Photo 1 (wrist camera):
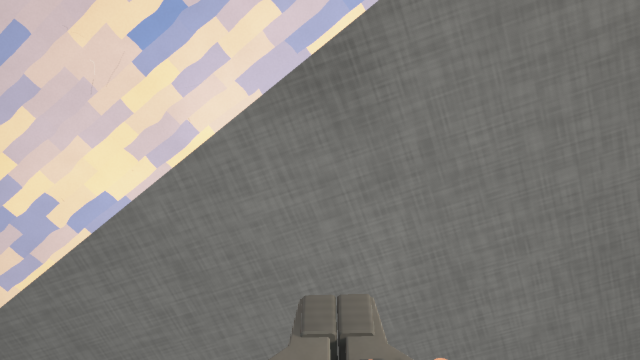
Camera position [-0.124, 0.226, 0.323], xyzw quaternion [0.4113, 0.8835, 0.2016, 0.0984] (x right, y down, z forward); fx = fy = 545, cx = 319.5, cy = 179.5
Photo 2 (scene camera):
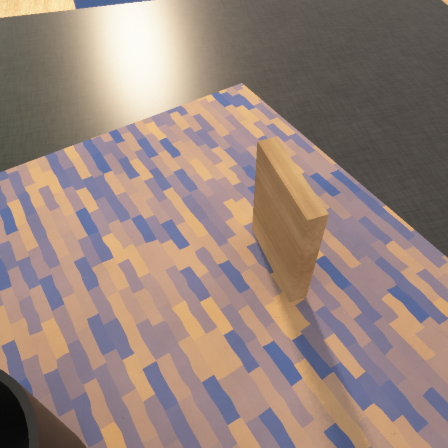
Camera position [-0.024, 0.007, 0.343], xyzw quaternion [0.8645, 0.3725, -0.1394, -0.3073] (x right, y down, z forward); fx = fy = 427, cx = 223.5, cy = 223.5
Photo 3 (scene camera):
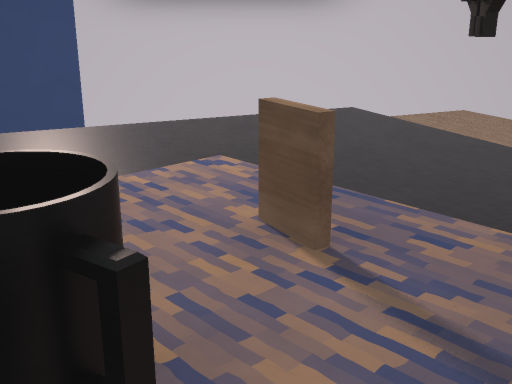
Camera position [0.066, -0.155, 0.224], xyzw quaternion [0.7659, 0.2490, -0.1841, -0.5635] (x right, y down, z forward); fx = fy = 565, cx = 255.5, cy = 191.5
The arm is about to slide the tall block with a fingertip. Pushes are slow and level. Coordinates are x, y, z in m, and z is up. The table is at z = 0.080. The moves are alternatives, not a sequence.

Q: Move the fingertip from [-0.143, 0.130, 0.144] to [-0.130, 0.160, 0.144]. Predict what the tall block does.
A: It starts to tip over.

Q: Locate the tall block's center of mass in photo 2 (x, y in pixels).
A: [283, 223]

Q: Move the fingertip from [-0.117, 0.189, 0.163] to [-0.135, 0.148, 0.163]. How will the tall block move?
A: It starts to tip over.
